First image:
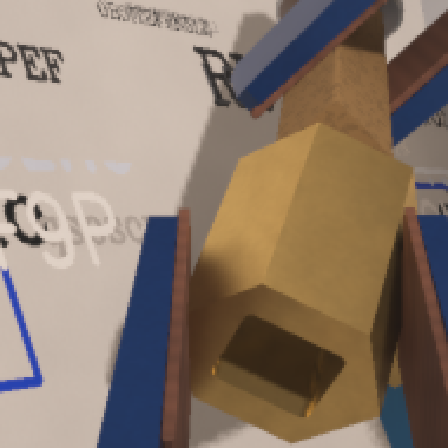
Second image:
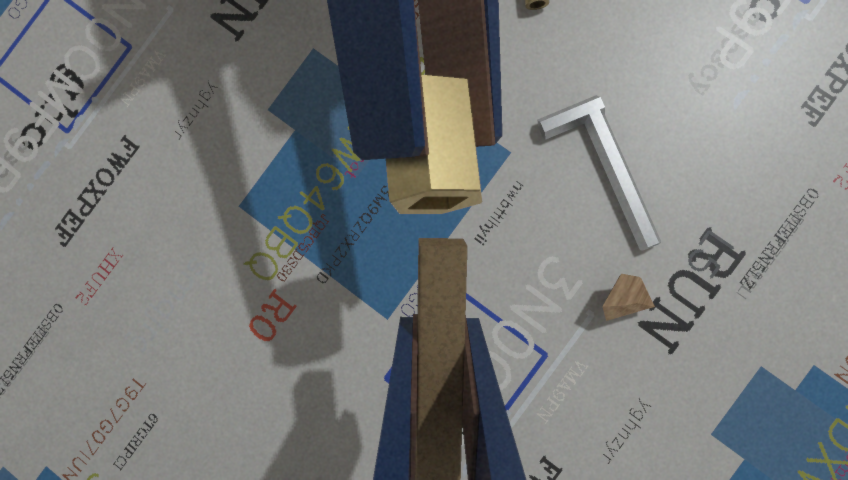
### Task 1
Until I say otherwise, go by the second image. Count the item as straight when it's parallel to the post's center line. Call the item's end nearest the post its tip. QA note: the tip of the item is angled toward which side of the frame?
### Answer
Right

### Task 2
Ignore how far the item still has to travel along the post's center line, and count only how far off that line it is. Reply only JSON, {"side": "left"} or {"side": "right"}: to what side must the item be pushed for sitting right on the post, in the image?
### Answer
{"side": "right"}

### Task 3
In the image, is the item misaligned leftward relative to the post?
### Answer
Yes

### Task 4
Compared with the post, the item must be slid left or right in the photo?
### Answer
Right

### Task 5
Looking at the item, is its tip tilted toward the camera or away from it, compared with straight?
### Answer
toward

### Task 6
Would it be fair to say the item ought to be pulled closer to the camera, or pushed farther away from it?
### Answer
pulled

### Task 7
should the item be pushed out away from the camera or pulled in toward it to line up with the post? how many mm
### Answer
pulled in toward the camera, 1.1 mm

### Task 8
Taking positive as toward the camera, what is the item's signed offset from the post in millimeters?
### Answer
-1.1 mm
